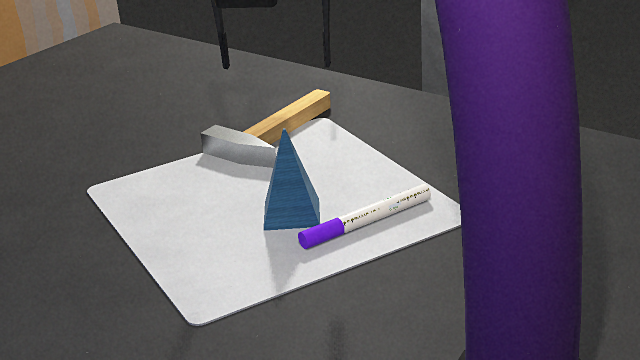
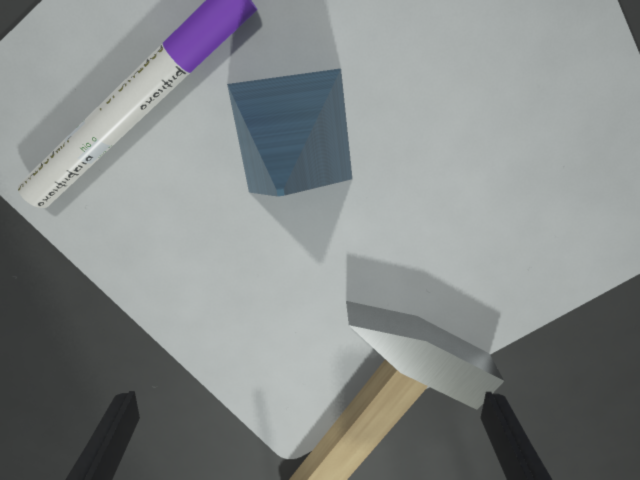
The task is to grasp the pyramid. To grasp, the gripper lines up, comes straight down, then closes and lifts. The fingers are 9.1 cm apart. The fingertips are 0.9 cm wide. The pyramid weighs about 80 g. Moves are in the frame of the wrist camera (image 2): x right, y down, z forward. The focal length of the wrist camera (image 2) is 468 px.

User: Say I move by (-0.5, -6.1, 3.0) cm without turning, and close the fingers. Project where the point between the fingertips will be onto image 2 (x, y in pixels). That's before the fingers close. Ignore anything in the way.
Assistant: (297, 186)

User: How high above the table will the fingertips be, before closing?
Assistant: 8.1 cm

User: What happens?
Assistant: It's held firmly, and lifts cleanly.
